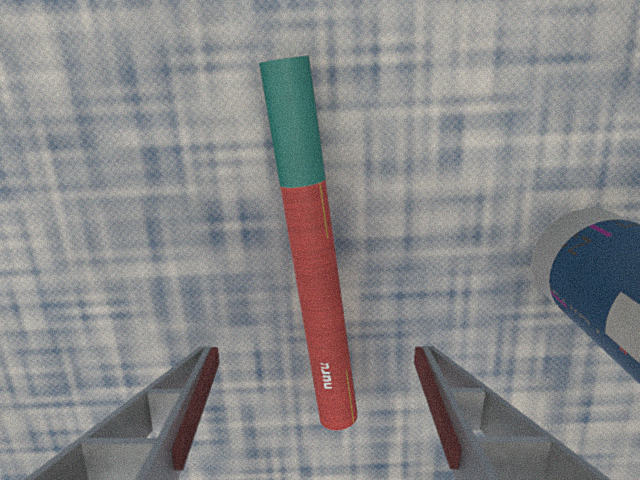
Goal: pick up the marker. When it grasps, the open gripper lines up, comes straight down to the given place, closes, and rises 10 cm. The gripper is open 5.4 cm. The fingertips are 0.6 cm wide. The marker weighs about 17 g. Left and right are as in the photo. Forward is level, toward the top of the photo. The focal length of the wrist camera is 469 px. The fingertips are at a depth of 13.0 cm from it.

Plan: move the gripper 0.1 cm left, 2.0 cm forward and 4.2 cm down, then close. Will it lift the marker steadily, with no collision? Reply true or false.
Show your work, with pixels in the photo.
Open fingertips: [236, 238] and [391, 238]
Their height above the table: 1.3 cm
Way in: clear.
The fingers overlap it by 0.3 cm from their tips.
They meet a corner or a slope.
That's too steep for friction to hold.
Answer: false

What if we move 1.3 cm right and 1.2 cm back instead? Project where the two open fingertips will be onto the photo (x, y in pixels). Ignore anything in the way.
[266, 390] and [455, 389]

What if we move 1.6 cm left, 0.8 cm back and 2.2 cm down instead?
[183, 338] and [349, 338]
